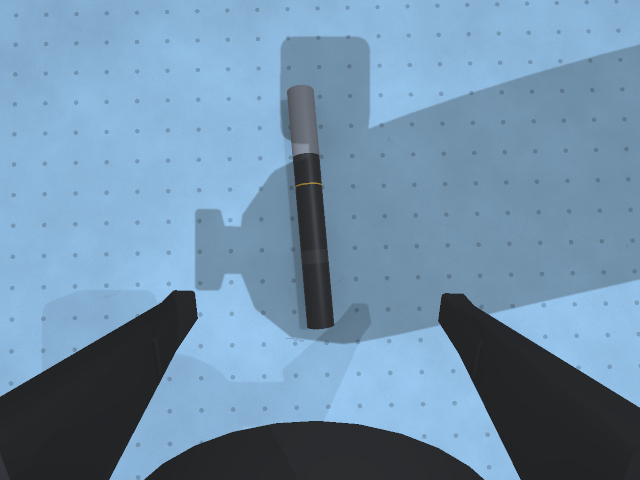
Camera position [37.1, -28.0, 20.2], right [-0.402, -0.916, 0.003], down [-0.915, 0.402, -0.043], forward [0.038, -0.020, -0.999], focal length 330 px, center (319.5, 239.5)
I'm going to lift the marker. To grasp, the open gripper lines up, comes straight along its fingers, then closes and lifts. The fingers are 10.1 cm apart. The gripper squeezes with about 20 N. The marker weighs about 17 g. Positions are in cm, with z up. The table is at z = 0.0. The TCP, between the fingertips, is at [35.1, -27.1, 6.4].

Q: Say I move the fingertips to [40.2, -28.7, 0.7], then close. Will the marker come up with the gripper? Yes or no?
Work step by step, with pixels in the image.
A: Open fingertips: [224, 200] and [393, 202]
Their height above the table: 0.7 cm
Way in: clear.
The fingers overlap it by 1.1 cm from their tips.
Width at the pads: 1.6 cm
Once gripped, the pads press on it about 10° from head-on.
Weight: about 17 g
Center of mass: [310, 206]
The pads can hold that.
Answer: Yes

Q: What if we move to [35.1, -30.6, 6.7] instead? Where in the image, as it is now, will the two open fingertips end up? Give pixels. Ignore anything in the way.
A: [273, 271] and [520, 274]

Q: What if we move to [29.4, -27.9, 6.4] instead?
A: [270, 426] and [516, 428]

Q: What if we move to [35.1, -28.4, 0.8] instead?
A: [252, 281] and [424, 283]

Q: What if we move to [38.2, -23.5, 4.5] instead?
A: [117, 270] and [330, 272]
